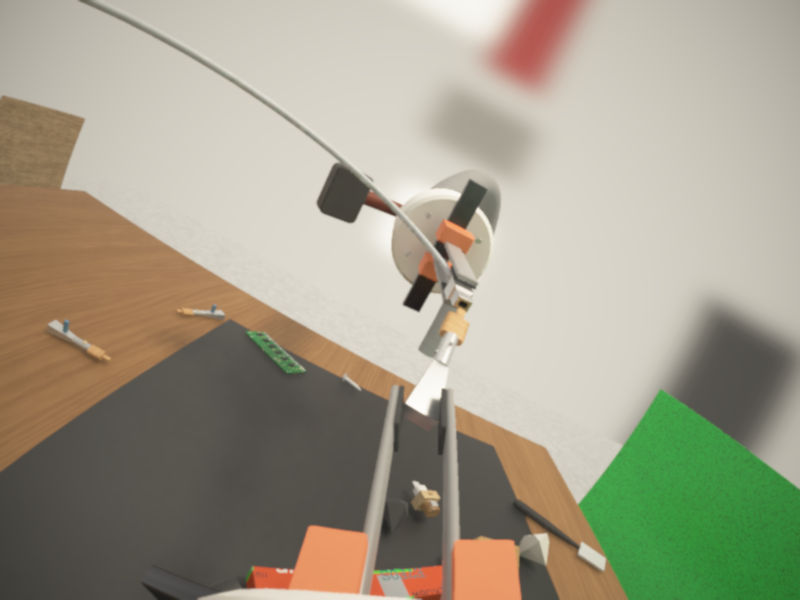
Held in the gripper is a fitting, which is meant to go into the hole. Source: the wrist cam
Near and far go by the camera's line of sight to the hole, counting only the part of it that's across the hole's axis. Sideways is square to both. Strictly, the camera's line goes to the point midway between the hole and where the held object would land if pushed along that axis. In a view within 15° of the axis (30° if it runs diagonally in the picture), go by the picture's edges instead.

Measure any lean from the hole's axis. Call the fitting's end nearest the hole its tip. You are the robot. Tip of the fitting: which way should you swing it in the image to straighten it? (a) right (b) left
b
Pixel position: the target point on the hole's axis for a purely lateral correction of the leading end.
(464, 308)
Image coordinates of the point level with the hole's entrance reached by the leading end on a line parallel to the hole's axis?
(460, 307)
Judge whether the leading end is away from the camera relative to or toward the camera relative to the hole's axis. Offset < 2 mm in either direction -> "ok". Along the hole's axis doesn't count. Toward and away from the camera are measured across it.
ok
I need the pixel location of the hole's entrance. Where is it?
(463, 304)
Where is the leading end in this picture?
(461, 311)
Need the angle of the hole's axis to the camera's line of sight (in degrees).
26°
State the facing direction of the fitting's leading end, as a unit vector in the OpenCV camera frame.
[0.34, -0.52, 0.78]
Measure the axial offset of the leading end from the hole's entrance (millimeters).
5 mm
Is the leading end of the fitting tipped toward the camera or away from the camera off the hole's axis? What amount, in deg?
Toward, 1°
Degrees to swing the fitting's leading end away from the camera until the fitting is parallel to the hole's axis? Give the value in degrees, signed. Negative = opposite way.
1
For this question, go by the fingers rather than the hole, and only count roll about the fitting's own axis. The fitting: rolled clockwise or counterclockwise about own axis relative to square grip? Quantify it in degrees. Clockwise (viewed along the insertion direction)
Can't tell exactly from this view: probably between 34° clockwise and 5° clockwise. I'd look again from closer, or from another side.
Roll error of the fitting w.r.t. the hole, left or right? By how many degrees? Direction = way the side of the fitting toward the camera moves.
Can't tell exactly from this view: probably between 14° left and 15° right. A closer look or another angle would help.
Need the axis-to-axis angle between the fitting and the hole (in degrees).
22°
